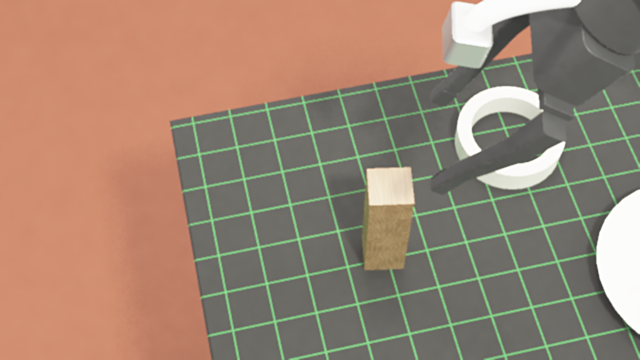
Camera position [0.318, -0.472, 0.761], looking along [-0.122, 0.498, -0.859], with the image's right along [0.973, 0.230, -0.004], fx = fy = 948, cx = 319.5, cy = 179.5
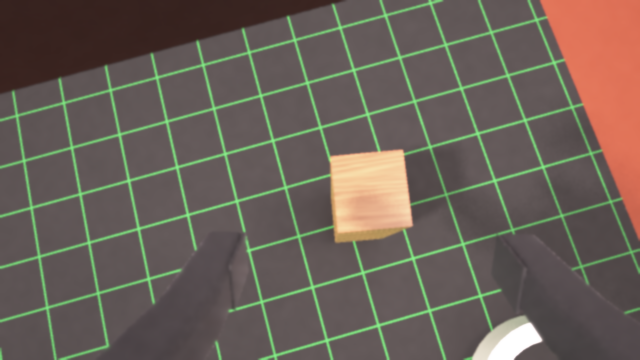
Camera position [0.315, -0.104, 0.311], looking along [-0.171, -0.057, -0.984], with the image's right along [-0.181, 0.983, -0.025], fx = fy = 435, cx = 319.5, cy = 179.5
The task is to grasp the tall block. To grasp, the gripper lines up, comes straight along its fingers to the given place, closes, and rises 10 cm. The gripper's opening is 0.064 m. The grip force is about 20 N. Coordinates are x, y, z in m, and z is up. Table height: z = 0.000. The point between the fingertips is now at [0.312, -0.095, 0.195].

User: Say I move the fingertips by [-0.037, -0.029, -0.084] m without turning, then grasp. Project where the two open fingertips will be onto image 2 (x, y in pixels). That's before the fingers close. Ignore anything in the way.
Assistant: [238, 164] and [374, 164]

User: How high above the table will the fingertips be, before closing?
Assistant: 0.112 m

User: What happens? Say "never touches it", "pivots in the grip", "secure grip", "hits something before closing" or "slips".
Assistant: hits something before closing

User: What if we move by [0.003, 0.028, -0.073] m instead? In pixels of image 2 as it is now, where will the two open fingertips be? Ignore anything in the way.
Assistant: [342, 274] and [494, 276]

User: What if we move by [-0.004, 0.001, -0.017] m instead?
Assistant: [263, 240] and [476, 242]

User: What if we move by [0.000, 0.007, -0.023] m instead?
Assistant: [281, 257] and [487, 259]

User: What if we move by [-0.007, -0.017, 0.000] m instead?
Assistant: [191, 215] and [432, 217]

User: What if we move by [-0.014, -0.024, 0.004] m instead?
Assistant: [166, 182] and [412, 184]

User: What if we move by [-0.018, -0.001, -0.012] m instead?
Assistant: [264, 191] and [482, 193]

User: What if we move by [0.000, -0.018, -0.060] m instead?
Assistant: [231, 246] and [391, 247]
